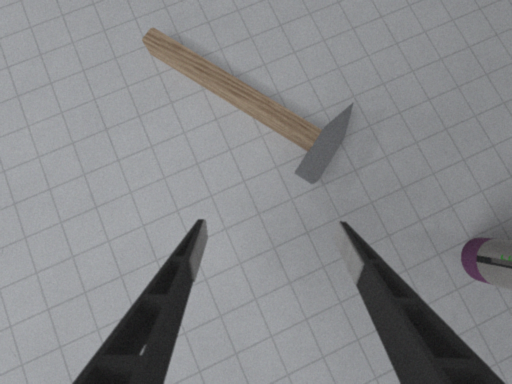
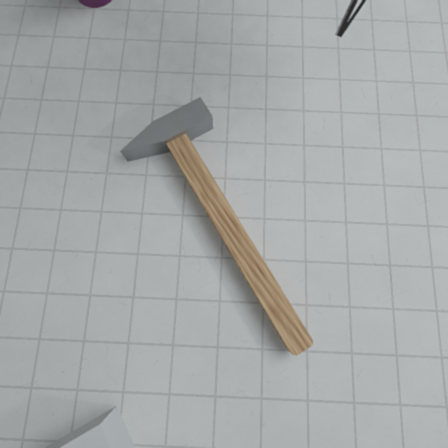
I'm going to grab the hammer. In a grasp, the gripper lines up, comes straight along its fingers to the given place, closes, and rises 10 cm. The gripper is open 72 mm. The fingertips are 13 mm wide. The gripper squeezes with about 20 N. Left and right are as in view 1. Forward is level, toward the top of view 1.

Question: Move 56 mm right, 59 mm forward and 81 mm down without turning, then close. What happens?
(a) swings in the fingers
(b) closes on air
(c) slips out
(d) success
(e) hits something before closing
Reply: d
